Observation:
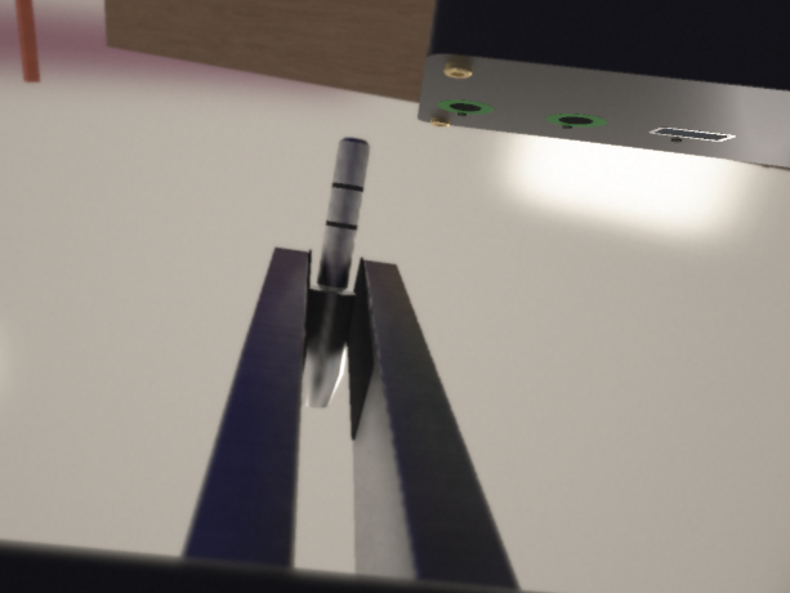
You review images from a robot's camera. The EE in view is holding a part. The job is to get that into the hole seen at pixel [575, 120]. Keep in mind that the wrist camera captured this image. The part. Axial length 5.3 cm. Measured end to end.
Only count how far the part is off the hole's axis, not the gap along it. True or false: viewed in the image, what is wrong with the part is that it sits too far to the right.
False
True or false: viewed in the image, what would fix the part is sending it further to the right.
True
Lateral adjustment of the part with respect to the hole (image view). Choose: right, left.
Right
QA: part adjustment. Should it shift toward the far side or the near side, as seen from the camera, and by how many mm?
Far side, 14.1 mm
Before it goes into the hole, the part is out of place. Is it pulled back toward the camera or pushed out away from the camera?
Pulled back
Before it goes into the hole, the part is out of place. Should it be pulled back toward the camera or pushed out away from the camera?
Pushed out
